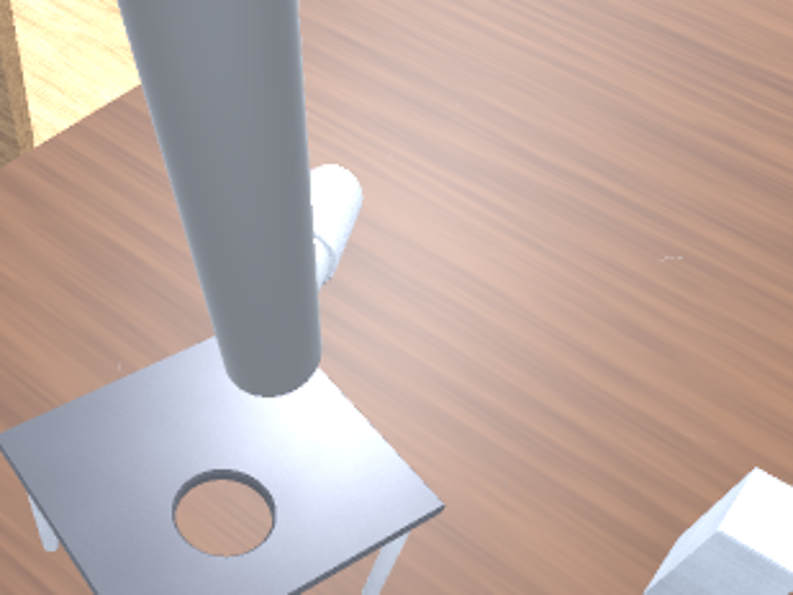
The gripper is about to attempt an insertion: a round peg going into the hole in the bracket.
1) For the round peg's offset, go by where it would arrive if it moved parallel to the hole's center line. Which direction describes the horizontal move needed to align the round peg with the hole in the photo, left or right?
Left

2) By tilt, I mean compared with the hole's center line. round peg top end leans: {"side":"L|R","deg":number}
{"side":"L","deg":11}

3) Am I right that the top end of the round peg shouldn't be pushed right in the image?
No

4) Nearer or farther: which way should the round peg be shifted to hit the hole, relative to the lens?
Nearer

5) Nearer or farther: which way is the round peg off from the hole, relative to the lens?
Farther

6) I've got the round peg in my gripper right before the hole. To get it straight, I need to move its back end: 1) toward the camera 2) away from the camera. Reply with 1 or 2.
2
